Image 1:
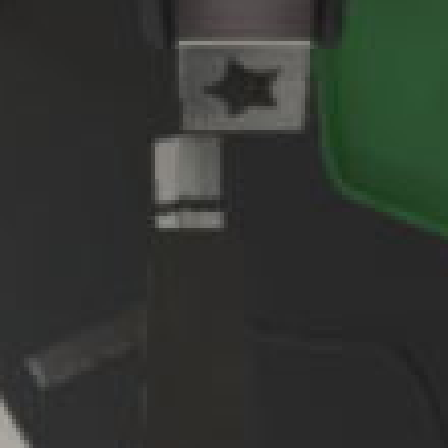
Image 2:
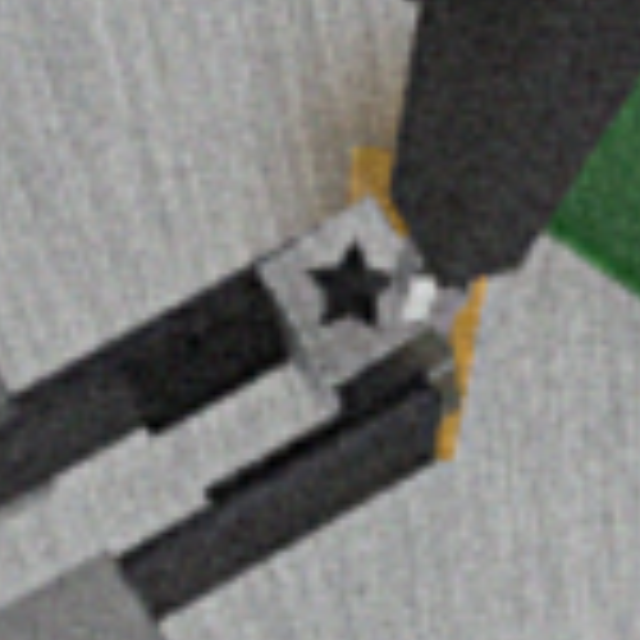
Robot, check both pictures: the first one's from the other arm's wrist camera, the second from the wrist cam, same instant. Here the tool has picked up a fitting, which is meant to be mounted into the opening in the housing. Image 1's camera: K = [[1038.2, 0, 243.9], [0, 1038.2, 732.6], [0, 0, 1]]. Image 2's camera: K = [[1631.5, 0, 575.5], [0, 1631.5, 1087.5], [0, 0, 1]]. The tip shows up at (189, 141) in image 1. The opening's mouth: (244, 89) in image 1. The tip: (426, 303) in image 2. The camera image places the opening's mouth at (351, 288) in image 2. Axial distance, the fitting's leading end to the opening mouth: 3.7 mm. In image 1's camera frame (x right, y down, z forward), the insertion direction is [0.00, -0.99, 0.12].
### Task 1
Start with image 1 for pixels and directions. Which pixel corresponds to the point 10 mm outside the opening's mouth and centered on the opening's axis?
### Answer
(244, 147)

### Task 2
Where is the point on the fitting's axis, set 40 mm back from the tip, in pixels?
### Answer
(197, 395)

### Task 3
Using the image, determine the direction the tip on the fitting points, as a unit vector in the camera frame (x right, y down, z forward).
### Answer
[-0.02, -0.95, -0.30]

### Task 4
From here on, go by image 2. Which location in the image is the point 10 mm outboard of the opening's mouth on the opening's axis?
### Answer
(342, 252)

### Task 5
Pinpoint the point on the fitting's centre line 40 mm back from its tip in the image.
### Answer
(513, 72)

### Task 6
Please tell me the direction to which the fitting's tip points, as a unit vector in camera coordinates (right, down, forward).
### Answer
[-0.34, 0.24, 0.91]

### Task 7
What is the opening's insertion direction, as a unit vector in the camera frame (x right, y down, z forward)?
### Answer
[-0.01, 0.00, 1.00]

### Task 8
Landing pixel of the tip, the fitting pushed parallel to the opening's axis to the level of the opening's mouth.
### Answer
(429, 316)

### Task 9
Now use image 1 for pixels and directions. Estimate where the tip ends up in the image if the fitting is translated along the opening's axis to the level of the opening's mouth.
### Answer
(189, 120)

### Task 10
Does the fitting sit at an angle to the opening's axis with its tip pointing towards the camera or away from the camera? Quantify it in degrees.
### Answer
Towards, 24 degrees

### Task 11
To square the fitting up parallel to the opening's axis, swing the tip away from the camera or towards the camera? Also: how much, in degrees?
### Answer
Away, 24 degrees

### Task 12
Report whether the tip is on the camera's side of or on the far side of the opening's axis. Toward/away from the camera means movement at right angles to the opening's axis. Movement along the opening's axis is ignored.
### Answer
Far side

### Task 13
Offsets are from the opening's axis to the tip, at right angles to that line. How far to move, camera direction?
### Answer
7.4 mm toward the camera.
